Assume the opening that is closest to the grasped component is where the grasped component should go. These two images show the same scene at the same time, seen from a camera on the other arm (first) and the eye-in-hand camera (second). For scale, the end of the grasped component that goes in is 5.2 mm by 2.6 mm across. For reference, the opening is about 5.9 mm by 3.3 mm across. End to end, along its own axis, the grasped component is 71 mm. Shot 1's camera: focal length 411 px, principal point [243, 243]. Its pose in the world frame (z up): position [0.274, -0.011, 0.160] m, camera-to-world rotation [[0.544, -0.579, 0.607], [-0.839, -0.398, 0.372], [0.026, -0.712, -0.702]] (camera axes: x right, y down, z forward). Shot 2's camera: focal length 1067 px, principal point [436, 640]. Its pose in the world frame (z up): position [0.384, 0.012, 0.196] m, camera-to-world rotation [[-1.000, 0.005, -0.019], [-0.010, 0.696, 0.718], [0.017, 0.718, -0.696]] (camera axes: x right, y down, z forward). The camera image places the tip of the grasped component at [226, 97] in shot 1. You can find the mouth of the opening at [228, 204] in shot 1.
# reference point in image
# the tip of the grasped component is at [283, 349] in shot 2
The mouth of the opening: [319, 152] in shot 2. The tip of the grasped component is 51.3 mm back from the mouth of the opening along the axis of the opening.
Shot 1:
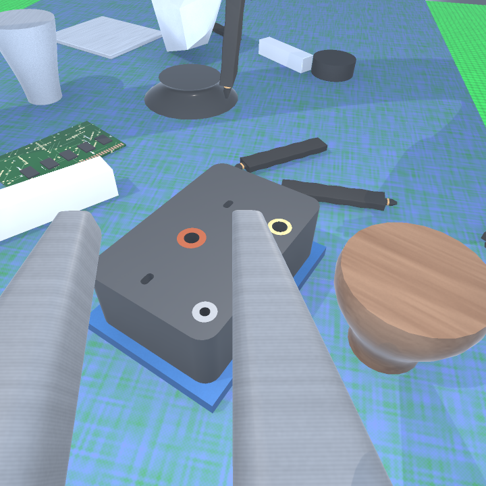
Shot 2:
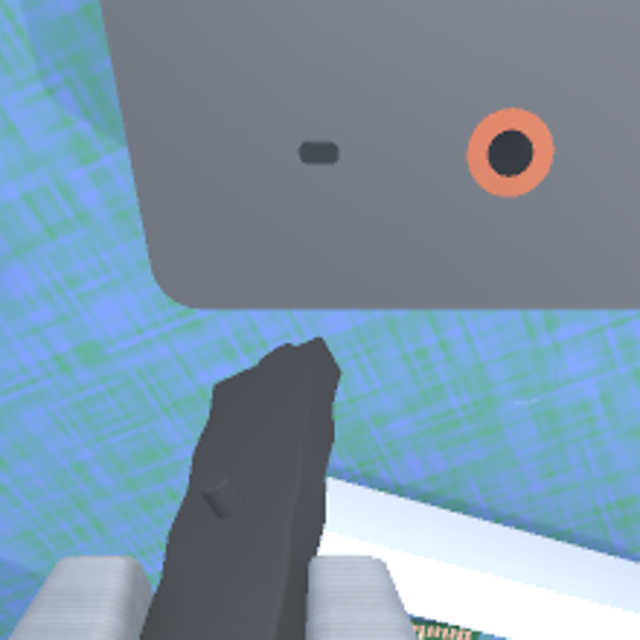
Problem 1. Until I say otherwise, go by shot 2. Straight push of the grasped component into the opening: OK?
No. Swing the grasped component's tail end 6 deg away from the viewer, pivoting on its tip. Roll it 25 deg clockwise, as seen from its tail end. Shift the grasped component 1 mm to the right and 2 mm toward the viewer. Then push it straight in.
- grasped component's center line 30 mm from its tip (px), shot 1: [234, 13]
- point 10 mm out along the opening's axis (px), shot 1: [228, 186]
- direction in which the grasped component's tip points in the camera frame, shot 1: [-0.12, 0.66, 0.74]
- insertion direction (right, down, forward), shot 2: [-0.02, -0.72, 0.70]
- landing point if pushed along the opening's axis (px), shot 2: [312, 163]
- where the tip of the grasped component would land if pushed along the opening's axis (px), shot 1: [226, 201]
